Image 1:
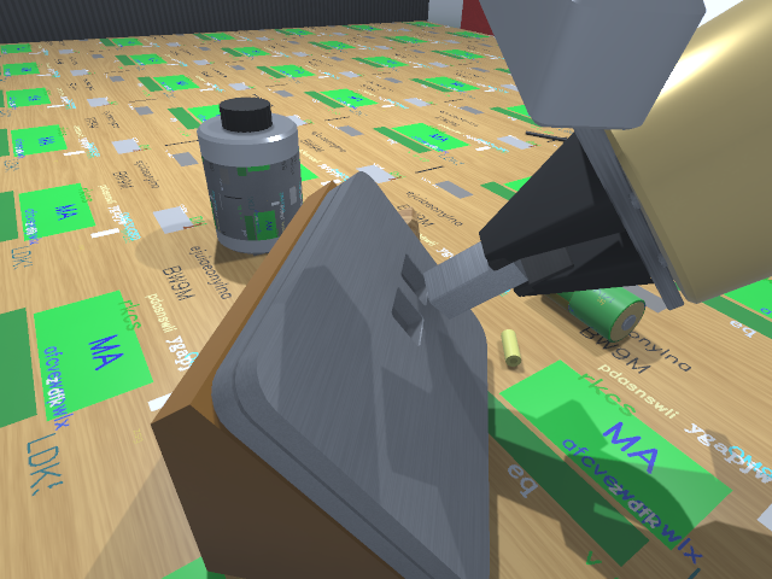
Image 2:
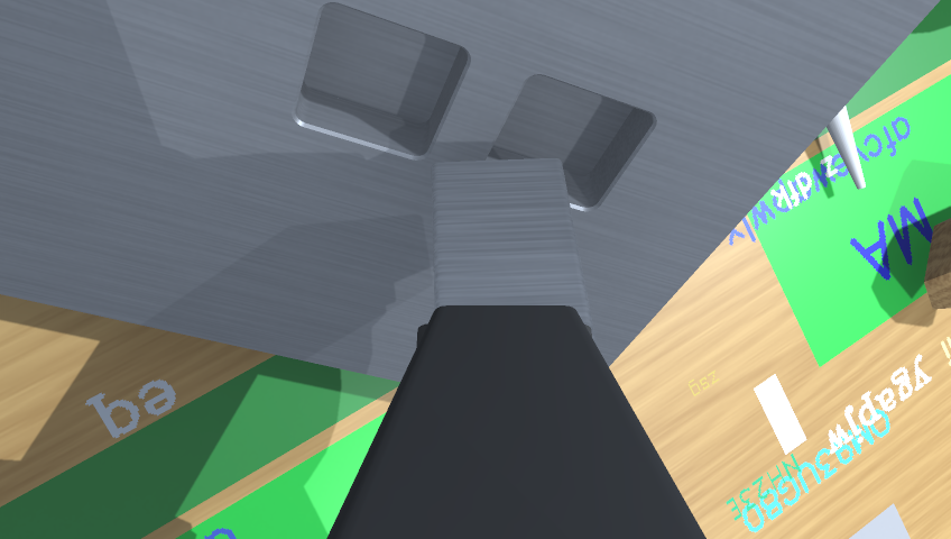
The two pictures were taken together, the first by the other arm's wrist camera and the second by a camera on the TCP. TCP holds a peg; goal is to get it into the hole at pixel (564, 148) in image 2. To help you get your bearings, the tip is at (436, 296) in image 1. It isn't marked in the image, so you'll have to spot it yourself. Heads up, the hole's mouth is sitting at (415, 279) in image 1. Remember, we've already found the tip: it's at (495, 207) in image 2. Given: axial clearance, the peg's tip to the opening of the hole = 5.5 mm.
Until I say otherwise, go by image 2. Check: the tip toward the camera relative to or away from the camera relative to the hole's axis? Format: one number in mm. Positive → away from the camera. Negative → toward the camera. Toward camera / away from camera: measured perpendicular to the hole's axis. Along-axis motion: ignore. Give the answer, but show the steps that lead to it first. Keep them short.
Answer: Image 2: tip at (495, 207), hole at (564, 148)
Image 1: tip at (436, 296), hole at (415, 279)
Let g be the gap along the axis, d the offset away from image 2's camera, and s the offset to the right in image 2
s ≈ -8.9 mm
In image 2 it looks 6.0 mm out along the axis: 0.63 g + 0.77 d + 0.06 s = 6.0
In image 1 it looks 4.2 mm out along the axis: 0.92 g + 0.31 d + 0.23 s = 4.2
Solving: g = 5.4 mm, d = 4.0 mm
Answer: 4.0

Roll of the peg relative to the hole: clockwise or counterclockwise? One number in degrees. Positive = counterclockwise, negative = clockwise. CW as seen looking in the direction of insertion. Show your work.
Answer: Across its tip, its midline runs from (433, 209) to (557, 205)
Matched to the hole, that would run from (437, 193) to (551, 221)
So it's rolled about 21° counterclockwise
Answer: 21

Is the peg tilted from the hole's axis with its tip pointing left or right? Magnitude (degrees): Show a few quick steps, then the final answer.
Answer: Tip at (495, 207)
10 mm back along its center line: (501, 268)
If it were straight, that would be at (496, 267)
The difference has a component of 4.9 px right
At about 8.74 px/mm, that's 4.9 / 8.74 = 0.6 mm
Its tail end leans asin(0.6 / 10) = 3° that way, so its tip points left
Answer: Left, 3 deg

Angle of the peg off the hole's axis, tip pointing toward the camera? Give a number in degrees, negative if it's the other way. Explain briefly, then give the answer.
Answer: If it were straight, the peg would be seen about 43° from end-on
It's seen about 45° from end-on
Its tail end leans 45 - 43 = 2° away from the camera, so its tip points toward the camera
Answer: 2

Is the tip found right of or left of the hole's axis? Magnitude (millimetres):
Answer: Left, 8.9 mm

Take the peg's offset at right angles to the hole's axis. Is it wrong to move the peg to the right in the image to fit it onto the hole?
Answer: No
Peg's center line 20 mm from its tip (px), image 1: (481, 272)
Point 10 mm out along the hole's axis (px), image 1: (436, 268)
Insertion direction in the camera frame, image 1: [-0.79, 0.41, 0.45]
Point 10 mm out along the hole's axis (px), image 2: (571, 204)
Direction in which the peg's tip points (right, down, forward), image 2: [-0.05, -0.75, 0.66]
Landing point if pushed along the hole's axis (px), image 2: (495, 177)
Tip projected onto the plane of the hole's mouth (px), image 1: (424, 301)

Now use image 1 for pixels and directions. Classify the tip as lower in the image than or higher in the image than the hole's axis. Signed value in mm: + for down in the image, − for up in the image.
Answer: 9.6

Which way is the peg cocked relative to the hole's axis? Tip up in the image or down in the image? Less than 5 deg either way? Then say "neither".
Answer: neither

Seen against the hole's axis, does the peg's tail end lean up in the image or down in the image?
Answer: Up
